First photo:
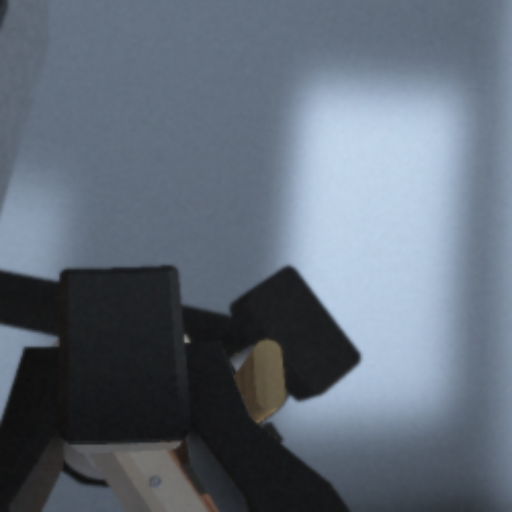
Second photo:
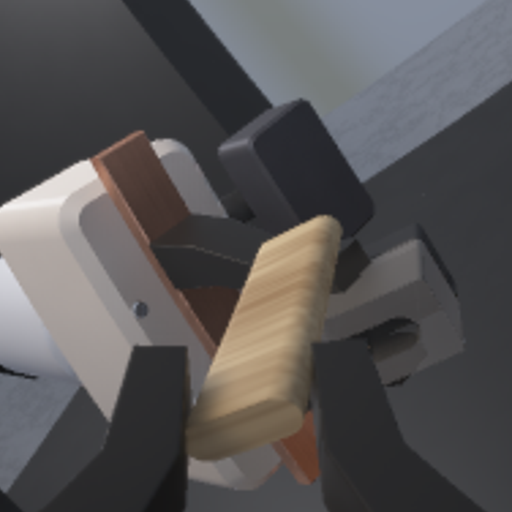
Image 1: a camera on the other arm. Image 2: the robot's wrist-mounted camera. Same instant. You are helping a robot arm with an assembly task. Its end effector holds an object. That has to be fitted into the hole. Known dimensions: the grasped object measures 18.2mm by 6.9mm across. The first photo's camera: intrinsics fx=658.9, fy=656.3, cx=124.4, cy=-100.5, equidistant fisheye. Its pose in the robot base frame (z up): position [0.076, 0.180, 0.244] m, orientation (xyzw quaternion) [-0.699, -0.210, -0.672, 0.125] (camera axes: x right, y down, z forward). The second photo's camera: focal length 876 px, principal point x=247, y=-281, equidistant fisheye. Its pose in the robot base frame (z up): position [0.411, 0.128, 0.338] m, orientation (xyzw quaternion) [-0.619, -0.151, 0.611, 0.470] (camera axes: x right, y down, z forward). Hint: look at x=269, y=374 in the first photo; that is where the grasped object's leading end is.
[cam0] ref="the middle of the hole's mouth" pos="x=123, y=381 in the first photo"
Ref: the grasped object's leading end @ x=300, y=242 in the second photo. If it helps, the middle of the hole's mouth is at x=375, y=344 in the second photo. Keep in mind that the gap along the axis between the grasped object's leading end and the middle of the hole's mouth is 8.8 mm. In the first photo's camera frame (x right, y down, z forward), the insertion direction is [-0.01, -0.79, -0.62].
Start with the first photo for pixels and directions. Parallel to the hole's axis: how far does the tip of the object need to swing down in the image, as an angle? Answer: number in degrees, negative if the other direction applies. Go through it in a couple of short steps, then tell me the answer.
Tip at x=269, y=374
30 mm back along its center line: x=248, y=395
If it were straight, that would be at x=249, y=393
The difference has a component of 1.9 px down in the image
At about 3.31 px/mm, that's 1.9 / 3.31 = 0.6 mm
Its tail end leans asin(0.6 / 30) = 1° that way, so its tip points up in the image
Final answer: 1
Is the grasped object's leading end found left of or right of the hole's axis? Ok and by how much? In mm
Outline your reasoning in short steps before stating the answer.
Tip at x=269, y=374, hole at x=123, y=381
Gap along the axis ≈ 8.8 mm
Pushed straight in, it lands at x=276, y=367
Its miss has a component of 153.8 px right
Scale that way ≈ 4.59 px/mm
Offset = 153.8 / 4.59 = 33.5 mm
Final answer: 33.5 mm right
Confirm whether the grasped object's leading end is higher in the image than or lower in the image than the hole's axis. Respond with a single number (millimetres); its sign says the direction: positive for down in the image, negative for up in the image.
-1.6
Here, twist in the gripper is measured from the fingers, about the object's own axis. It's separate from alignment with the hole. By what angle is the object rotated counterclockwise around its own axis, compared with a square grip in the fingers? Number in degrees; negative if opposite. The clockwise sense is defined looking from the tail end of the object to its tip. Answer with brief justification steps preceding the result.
Across its tip, its midline runs from x=266, y=340 to x=272, y=409
Square in the fingers, that would run from x=247, y=346 to x=291, y=402
So it's rolled about 30° counterclockwise
Final answer: 30
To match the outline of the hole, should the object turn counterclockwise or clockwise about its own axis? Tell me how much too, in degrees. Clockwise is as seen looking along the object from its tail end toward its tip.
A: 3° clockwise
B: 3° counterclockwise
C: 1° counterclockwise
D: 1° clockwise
A
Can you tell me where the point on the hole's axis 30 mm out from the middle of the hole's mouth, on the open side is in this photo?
x=124, y=400
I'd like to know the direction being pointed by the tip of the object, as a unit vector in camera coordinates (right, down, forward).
[0.00, -0.80, -0.60]
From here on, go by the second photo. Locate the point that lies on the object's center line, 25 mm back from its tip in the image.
x=283, y=297
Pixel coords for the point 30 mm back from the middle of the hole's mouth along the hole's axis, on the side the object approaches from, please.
x=371, y=418
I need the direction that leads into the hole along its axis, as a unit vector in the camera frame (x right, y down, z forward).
[0.16, 0.18, 0.97]
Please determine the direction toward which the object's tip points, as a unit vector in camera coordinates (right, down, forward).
[0.17, 0.17, 0.97]
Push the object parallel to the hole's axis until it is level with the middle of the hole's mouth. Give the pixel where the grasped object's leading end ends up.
x=304, y=226
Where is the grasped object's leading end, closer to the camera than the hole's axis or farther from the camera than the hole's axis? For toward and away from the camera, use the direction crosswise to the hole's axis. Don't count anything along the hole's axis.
closer
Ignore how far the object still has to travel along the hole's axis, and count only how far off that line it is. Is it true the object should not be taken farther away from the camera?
No
